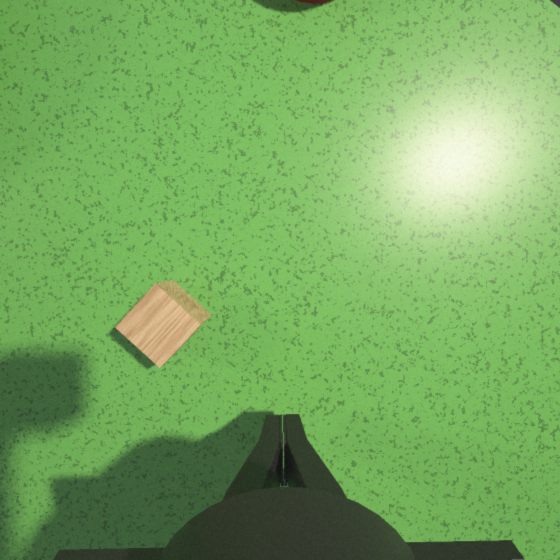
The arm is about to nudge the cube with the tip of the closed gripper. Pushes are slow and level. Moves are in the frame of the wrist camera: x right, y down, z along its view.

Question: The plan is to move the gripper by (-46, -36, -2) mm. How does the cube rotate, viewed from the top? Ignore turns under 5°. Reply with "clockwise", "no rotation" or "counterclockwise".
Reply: clockwise
